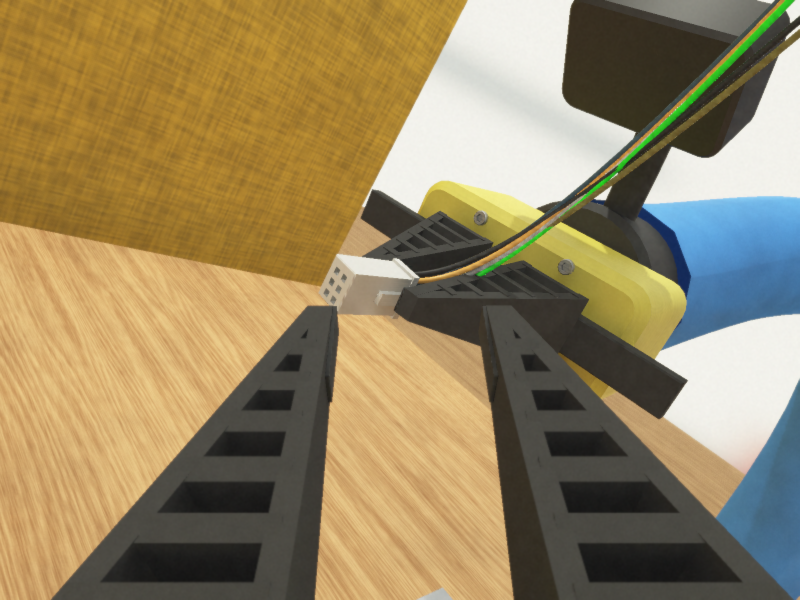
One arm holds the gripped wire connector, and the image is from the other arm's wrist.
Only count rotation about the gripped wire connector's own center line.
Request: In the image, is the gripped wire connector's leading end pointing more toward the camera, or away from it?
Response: toward
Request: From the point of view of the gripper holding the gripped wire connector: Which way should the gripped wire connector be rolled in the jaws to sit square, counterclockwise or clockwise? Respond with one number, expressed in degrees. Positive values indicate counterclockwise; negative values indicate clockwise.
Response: -4
